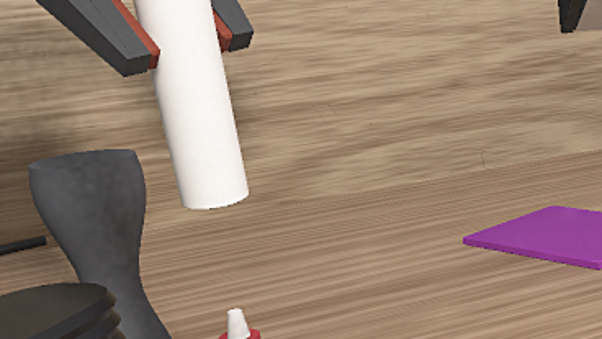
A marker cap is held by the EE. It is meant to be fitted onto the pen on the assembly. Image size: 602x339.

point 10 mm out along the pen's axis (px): [225, 262]
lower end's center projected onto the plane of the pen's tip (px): [235, 308]
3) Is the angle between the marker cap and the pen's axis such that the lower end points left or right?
right
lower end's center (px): [215, 198]
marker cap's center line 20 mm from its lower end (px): [192, 91]
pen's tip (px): [234, 311]
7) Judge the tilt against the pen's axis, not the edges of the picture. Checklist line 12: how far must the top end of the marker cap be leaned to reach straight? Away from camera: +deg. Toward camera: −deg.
6°
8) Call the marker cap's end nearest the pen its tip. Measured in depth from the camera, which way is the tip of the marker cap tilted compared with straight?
Away from the camera
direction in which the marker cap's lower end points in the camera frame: [0.08, 0.88, 0.46]
